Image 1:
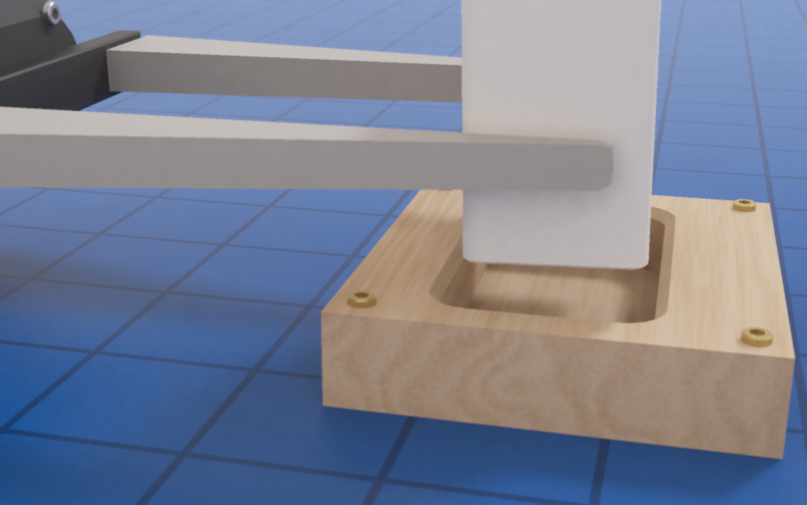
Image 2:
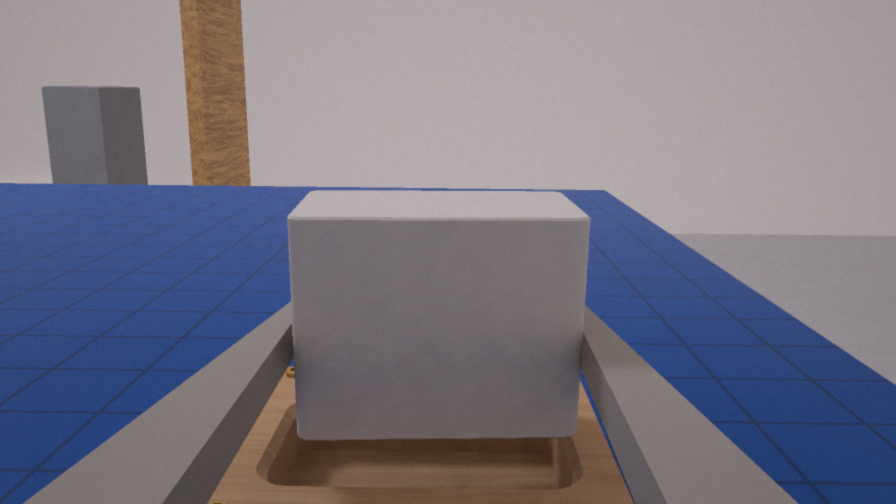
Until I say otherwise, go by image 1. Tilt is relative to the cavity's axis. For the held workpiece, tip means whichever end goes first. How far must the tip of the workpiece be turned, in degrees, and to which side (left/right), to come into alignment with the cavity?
2 degrees, left

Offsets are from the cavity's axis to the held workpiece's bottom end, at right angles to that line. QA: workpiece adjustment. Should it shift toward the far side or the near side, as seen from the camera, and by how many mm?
Far side, 3.1 mm
